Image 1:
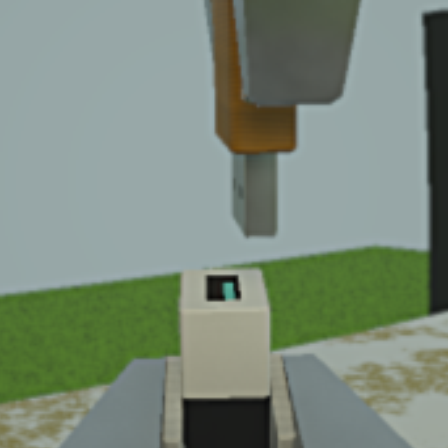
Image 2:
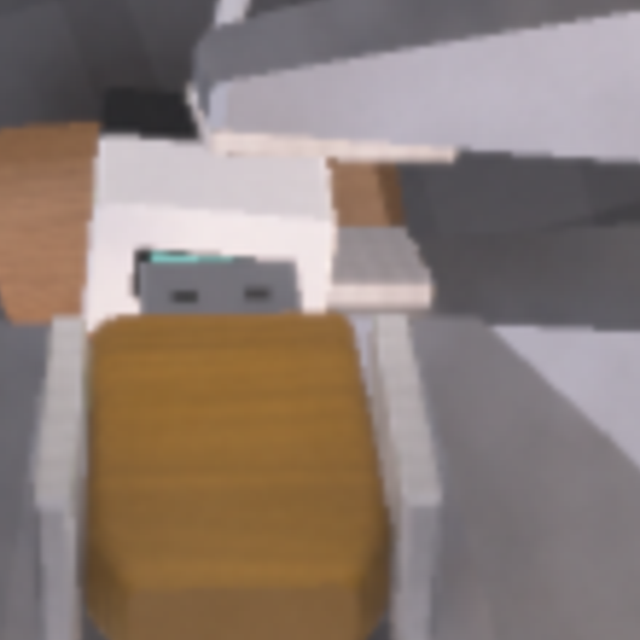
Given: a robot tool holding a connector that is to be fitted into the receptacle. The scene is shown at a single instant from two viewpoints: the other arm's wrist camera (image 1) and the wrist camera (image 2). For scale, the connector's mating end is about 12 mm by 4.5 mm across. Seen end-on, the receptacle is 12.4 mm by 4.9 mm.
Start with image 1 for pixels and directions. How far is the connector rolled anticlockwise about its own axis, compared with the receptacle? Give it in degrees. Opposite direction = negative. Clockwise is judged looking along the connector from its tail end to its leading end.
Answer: 6

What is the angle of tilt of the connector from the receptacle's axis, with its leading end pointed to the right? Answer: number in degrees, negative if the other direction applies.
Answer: -1

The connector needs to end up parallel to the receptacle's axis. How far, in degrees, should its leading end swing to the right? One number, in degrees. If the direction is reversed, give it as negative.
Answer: 1

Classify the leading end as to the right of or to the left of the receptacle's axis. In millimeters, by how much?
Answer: right, 4.6 mm

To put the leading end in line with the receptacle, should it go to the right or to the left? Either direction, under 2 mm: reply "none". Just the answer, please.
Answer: left
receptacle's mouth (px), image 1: (222, 287)
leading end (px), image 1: (253, 226)
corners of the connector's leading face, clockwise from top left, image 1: (232, 217), (262, 216), (277, 236), (244, 238)
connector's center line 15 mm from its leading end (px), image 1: (253, 121)
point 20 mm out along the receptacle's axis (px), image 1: (220, 149)
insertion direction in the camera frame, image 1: [0.02, 0.98, 0.19]
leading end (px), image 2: (218, 284)
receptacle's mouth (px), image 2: (208, 279)
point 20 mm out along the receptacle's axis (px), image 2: (211, 411)
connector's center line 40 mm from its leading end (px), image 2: (240, 603)
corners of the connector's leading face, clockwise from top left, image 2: (139, 260), (297, 257), (296, 309), (140, 311)
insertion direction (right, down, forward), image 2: [-0.02, -0.32, 0.95]
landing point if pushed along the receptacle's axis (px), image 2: (216, 231)
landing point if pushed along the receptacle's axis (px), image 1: (254, 286)
